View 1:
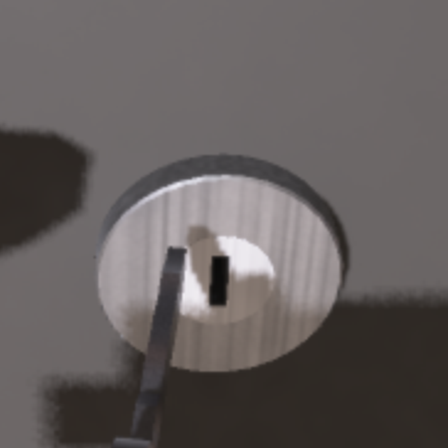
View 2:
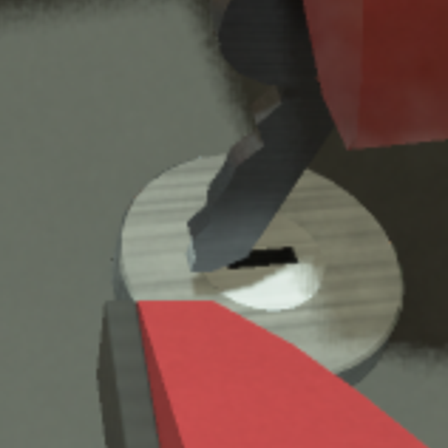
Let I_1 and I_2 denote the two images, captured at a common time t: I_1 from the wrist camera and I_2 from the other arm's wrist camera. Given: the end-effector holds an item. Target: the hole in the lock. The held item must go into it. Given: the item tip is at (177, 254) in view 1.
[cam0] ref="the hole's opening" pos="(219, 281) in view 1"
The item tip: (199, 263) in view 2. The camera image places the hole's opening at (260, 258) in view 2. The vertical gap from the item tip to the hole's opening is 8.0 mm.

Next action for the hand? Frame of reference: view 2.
Tilt the item's tail end 10.1° to the left and 4.4° away from the viewer, pivoting on its tip. Move the item 5.9 mm to the right and 9.9 mm away from the viewer. Then push it straight in.
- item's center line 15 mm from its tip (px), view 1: (160, 349)
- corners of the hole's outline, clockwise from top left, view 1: (211, 255), (230, 255), (226, 306), (208, 306)
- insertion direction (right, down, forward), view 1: [-0.02, -0.61, 0.79]
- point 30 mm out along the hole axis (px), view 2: (321, 62)
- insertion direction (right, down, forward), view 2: [-0.05, 0.72, 0.69]
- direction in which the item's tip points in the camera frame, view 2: [-0.19, 0.61, 0.77]
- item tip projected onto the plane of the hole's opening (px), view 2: (186, 310)
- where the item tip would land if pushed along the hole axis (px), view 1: (175, 215)

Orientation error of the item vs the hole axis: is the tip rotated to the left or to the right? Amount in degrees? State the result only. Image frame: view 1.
right, 9.3°

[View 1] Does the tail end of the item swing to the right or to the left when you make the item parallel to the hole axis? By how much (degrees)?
right, 9.3°
